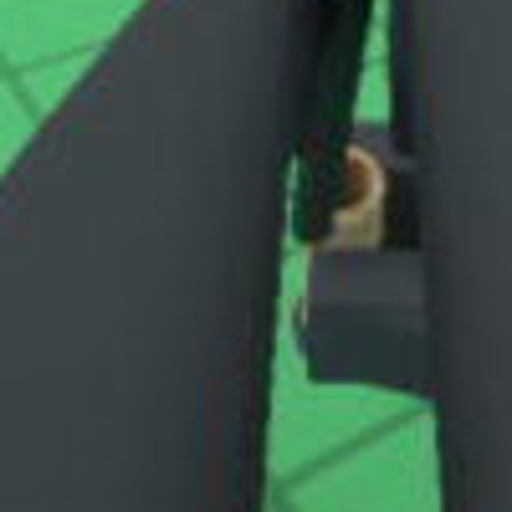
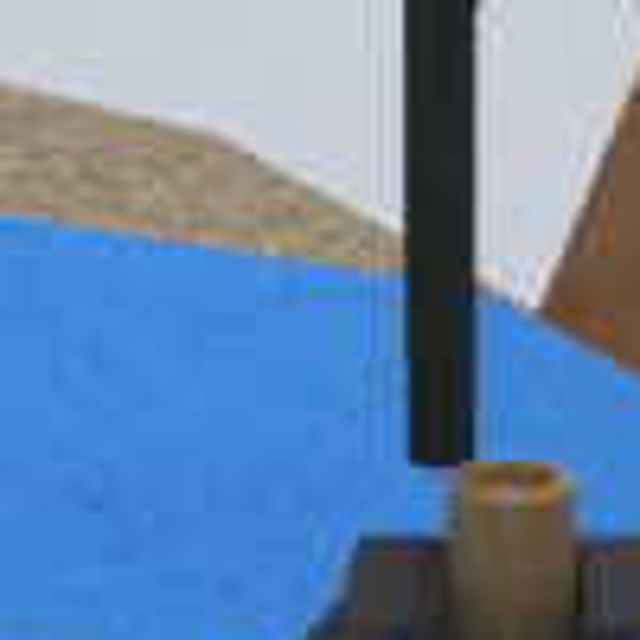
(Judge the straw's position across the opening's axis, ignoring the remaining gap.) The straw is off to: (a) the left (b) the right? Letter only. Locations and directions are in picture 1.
a
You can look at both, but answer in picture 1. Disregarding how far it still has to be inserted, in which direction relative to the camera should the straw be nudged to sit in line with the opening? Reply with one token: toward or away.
away
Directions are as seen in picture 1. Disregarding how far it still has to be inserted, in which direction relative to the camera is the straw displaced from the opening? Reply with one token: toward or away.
toward
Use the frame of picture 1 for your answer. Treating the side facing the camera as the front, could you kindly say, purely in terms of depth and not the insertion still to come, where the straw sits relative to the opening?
In front of it
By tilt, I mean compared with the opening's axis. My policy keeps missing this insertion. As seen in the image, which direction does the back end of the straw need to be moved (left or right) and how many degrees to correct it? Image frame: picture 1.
Left, 5 degrees
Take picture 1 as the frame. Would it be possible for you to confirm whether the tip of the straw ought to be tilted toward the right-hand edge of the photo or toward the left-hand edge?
It ought to be tilted toward the right-hand edge.
